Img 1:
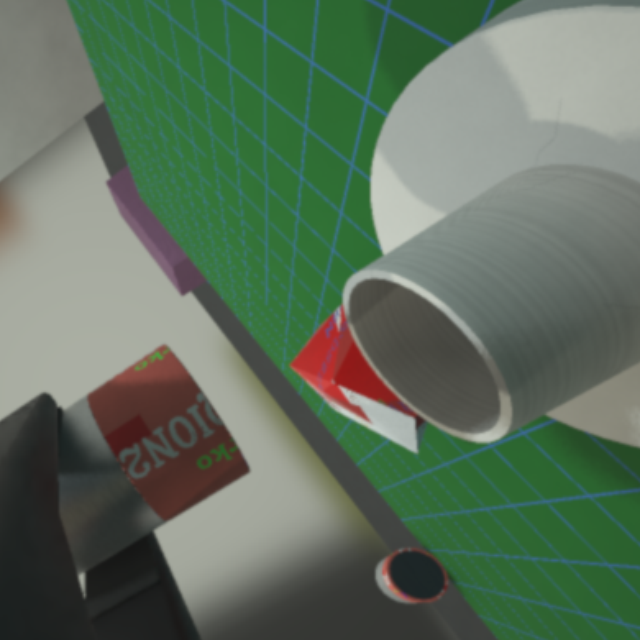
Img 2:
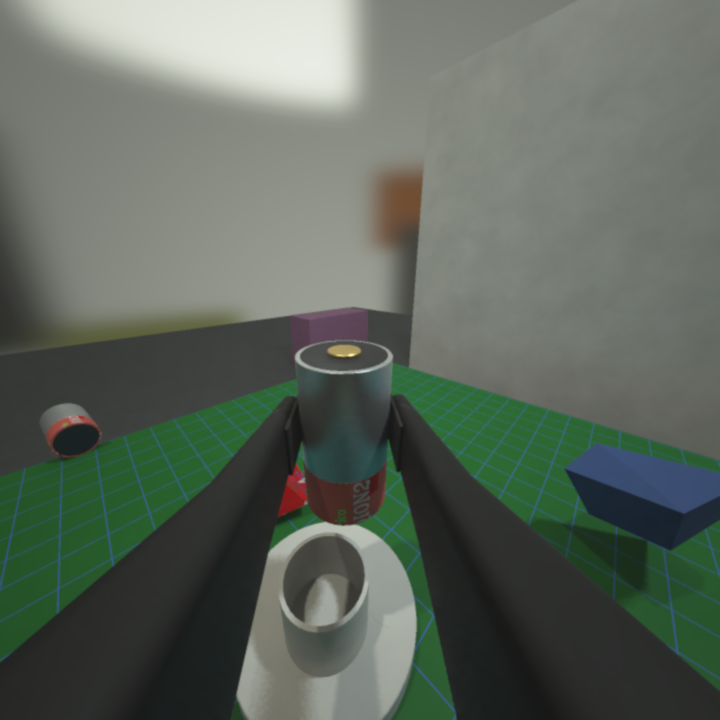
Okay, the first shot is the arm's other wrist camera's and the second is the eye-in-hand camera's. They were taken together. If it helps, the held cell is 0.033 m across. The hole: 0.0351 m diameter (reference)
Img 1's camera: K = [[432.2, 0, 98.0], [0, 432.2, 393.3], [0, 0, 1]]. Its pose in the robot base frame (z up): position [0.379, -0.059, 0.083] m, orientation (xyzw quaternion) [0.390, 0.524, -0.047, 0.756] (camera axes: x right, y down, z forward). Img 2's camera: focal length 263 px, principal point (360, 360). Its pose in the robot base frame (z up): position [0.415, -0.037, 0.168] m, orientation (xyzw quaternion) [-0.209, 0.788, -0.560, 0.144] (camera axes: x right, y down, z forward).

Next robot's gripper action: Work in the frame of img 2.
Move the held cell 10.4 mm left and 8.2 mm toward the camera. Then slide it straight in.
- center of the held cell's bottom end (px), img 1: (206, 405)
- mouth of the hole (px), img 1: (412, 356)
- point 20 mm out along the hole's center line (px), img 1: (319, 411)
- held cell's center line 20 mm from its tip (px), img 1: (129, 454)
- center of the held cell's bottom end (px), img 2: (346, 489)
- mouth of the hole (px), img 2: (324, 574)
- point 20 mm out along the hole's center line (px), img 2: (322, 541)
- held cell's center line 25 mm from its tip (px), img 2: (345, 440)
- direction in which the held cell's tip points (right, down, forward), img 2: [-0.01, 0.94, 0.35]
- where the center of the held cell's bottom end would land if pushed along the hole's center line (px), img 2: (346, 552)
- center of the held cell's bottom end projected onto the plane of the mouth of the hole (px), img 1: (365, 307)
